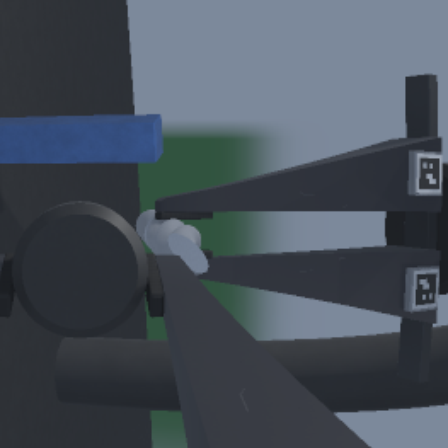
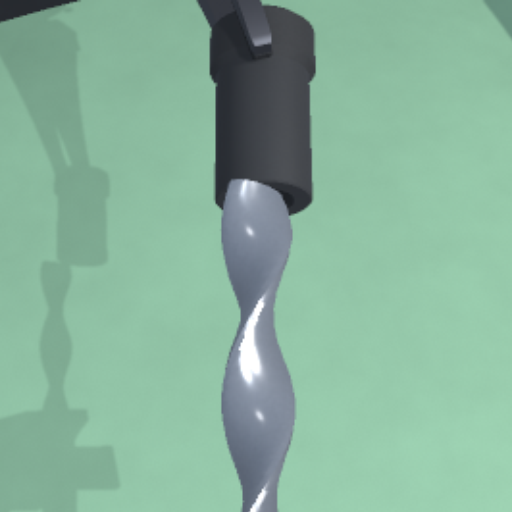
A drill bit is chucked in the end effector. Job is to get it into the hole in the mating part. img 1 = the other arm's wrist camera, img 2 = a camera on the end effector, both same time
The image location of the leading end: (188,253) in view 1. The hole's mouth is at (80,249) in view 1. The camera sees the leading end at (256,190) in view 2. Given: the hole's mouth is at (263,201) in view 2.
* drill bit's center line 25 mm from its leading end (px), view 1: (177,244)
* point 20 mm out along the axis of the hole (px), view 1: (80,243)
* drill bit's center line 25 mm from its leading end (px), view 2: (257,320)
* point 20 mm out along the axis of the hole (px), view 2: (264,289)
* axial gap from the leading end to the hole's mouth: 9.4 mm
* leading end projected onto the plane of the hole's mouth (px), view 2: (256,145)
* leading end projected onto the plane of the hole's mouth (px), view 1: (193,256)
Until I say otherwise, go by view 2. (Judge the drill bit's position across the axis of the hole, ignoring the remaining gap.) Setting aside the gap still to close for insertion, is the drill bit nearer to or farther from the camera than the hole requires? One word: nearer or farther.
nearer
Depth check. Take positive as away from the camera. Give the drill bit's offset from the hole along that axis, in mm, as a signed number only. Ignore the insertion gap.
-26.1
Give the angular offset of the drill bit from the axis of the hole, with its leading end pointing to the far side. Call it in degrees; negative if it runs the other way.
1
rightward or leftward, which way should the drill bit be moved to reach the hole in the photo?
rightward
